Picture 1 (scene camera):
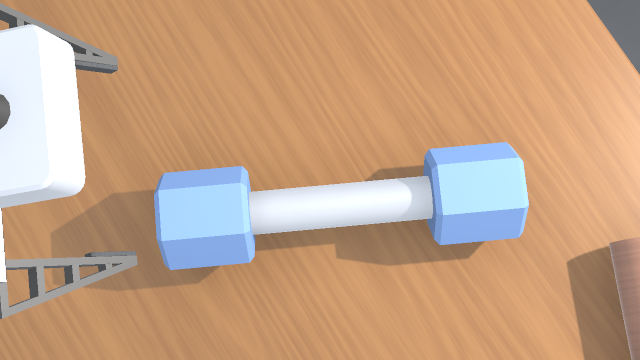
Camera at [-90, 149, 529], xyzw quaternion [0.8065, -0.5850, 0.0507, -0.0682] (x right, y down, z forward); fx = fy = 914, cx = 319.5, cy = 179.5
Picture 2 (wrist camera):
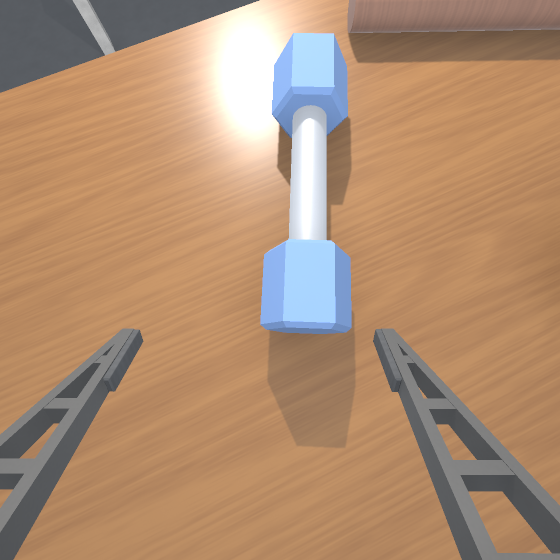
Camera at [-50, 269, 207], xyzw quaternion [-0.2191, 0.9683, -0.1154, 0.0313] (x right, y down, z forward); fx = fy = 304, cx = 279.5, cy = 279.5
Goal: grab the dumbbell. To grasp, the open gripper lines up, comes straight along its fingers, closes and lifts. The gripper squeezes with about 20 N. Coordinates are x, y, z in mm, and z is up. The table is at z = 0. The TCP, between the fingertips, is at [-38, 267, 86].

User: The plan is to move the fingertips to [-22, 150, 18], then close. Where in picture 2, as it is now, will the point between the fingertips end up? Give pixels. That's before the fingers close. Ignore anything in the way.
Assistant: [320, 177]

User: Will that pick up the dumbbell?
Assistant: Yes.

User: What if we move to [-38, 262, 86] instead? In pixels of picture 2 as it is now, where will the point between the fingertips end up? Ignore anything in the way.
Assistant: [263, 323]
